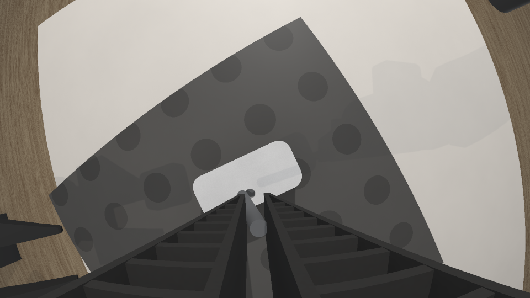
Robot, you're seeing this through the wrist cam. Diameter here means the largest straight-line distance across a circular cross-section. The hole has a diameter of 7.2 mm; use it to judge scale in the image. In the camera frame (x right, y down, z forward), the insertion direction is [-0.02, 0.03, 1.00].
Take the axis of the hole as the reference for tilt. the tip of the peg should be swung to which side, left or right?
right
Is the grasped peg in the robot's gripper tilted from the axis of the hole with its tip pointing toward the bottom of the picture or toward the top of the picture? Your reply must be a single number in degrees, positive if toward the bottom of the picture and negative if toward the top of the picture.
-1
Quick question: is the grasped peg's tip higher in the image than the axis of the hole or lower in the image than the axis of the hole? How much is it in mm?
2.6 mm higher
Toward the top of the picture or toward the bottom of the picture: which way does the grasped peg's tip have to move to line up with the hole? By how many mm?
2.6 mm down
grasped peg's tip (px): (242, 195)
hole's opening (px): (250, 193)
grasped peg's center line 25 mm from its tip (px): (246, 203)
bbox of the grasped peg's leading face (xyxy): [237, 190, 247, 200]
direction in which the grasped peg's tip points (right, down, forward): [-0.18, 0.01, 0.98]
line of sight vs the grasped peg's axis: 11 deg
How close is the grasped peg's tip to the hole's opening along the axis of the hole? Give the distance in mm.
Can't tell exactly when looking along the axis: about 10 to 30 mm. A side view would settle it.
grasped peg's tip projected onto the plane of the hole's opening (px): (244, 190)
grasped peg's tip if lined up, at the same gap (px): (248, 199)
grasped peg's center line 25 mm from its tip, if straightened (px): (239, 202)
